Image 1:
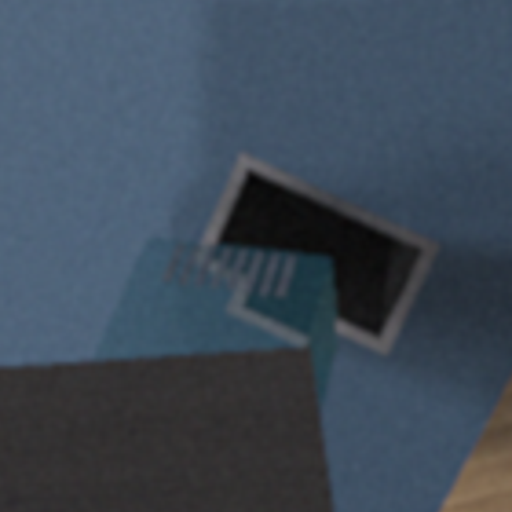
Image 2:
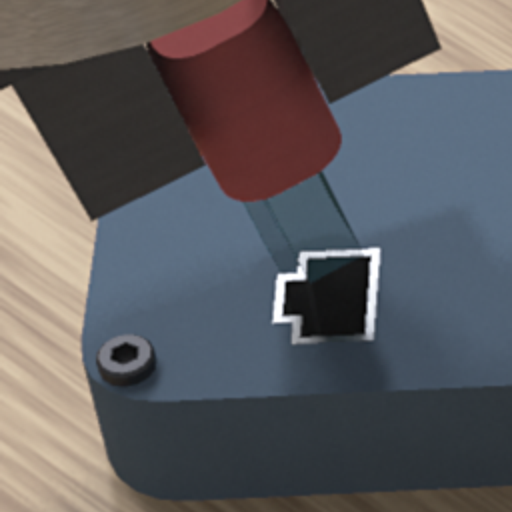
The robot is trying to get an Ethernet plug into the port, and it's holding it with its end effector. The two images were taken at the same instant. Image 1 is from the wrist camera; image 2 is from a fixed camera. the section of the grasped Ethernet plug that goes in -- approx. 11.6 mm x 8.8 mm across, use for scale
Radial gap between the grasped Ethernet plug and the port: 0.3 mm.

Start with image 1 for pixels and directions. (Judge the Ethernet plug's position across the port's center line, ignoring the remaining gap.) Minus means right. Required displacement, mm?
-3.7 mm
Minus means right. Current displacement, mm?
3.7 mm
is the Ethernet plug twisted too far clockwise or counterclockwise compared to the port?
counterclockwise
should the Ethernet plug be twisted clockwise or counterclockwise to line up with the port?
clockwise
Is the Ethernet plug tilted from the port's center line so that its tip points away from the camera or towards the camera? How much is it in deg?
towards, 12°
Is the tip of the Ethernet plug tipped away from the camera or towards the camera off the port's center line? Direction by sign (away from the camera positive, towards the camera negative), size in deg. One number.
-12
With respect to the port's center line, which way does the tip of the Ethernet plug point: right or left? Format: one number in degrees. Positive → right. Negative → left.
2
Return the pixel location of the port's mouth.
[314, 253]
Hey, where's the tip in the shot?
[243, 287]
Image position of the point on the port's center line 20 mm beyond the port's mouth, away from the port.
[270, 447]
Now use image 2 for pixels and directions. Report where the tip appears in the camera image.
[320, 239]
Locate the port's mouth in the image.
[336, 296]
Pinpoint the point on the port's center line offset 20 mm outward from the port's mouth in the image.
[311, 167]
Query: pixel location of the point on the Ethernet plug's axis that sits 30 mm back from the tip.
[221, 46]
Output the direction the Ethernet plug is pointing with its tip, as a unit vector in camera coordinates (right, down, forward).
[0.22, 0.67, 0.71]
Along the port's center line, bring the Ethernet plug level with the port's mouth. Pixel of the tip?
[326, 273]
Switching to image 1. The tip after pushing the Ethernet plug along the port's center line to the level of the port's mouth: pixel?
[256, 245]
